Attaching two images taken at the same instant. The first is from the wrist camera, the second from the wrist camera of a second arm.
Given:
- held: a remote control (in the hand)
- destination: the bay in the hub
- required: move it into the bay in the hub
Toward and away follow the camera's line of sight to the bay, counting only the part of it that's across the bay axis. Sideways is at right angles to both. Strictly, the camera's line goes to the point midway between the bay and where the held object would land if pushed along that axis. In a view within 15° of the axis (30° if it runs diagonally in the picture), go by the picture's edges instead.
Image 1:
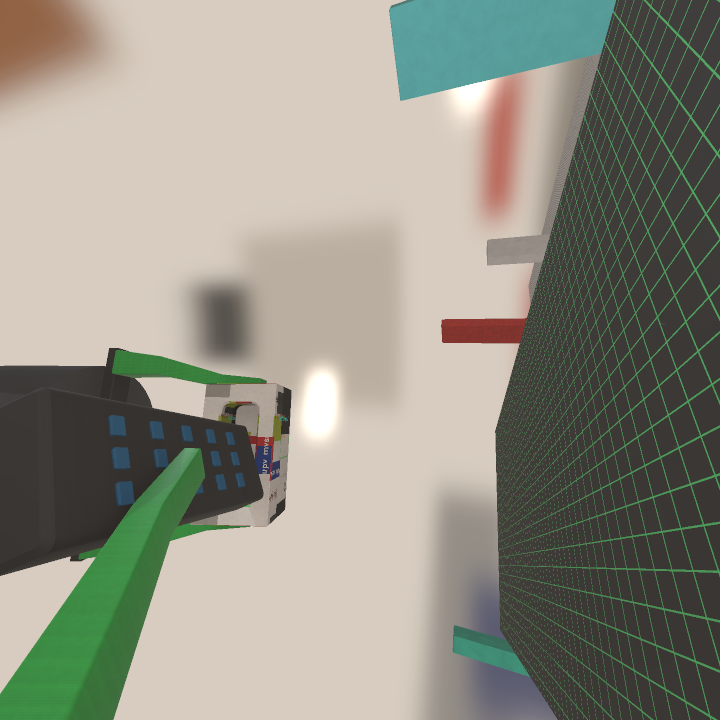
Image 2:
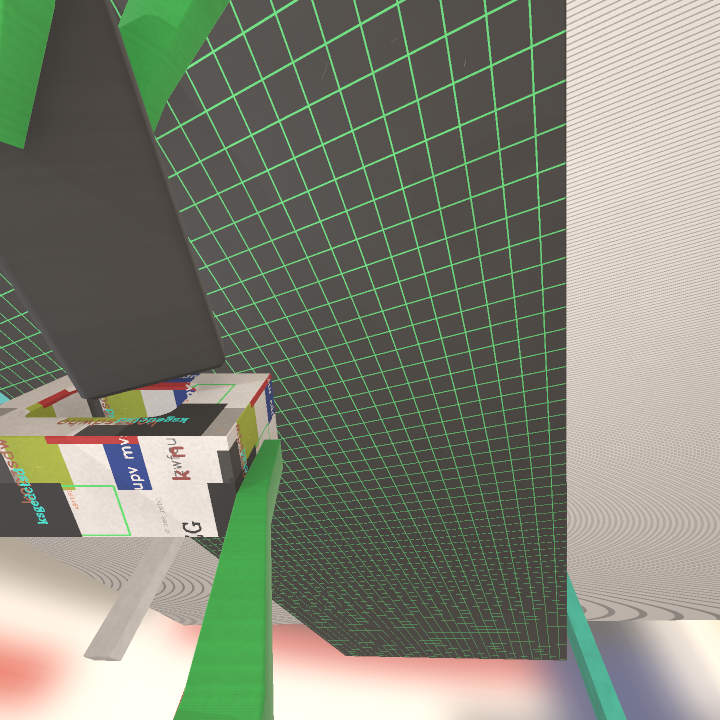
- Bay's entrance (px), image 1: (236, 441)
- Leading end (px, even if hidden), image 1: (240, 466)
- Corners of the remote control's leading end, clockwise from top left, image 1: (220, 439), (245, 428), (262, 495), (236, 506)
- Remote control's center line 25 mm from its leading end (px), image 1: (203, 467)
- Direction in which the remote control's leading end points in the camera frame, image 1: [0.17, 0.30, 0.94]
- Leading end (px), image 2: (163, 372)
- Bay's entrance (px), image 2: (117, 398)
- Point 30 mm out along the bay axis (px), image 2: (80, 277)
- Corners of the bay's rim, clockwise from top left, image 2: (15, 415), (78, 384), (200, 384), (164, 415)
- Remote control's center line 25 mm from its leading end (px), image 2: (120, 278)
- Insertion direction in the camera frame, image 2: [0.00, 0.94, 0.35]
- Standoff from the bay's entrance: 5.0 mm
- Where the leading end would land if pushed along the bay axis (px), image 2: (167, 389)
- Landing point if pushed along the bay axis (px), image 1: (245, 464)

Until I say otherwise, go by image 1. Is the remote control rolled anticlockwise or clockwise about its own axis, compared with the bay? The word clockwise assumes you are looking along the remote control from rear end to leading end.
Anticlockwise

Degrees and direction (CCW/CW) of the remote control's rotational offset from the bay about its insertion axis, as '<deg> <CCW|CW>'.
23.5 CCW

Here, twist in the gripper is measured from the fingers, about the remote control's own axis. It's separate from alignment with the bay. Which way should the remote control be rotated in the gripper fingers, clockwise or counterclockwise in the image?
Clockwise

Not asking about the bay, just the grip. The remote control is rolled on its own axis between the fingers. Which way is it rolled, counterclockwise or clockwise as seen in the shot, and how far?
Counterclockwise, 22.7°

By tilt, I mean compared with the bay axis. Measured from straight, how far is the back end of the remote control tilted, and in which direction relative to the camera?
6.3°, away from the camera

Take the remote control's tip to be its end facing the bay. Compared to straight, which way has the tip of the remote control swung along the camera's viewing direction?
Toward the camera

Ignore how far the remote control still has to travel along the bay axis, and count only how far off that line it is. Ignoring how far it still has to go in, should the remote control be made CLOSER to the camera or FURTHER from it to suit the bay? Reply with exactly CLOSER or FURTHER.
FURTHER

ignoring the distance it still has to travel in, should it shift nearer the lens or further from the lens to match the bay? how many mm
further from the lens, 2.9 mm

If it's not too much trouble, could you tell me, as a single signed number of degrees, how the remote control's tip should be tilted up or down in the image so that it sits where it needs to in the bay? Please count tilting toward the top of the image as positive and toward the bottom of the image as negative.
+6.9°

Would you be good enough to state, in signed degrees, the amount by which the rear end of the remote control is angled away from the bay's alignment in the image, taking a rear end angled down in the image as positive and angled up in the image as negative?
-6.9°
